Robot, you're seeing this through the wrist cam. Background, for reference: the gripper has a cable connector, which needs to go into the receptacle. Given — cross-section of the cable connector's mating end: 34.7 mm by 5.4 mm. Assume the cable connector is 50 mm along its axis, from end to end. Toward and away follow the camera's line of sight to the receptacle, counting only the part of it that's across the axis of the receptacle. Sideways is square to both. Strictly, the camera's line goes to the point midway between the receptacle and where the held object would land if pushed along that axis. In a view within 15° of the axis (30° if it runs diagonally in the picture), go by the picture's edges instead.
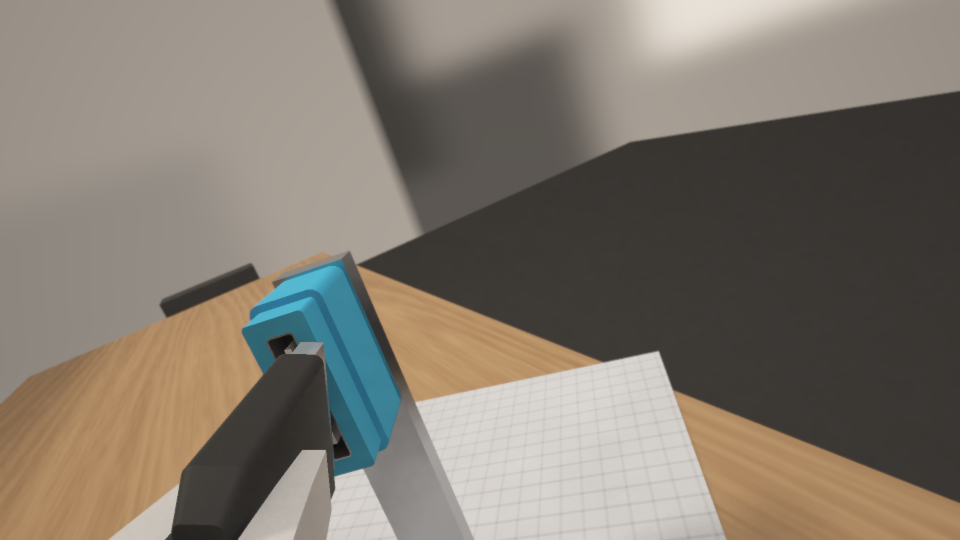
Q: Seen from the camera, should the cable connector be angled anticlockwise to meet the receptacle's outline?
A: Yes
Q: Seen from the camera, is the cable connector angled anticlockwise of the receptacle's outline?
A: No
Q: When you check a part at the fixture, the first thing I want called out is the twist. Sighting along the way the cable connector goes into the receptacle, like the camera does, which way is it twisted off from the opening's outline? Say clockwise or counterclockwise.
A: clockwise
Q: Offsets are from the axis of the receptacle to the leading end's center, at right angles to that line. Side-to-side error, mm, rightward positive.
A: 2.5 mm
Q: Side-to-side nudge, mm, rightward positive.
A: -2.5 mm
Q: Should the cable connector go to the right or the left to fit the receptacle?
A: It should go to the left.
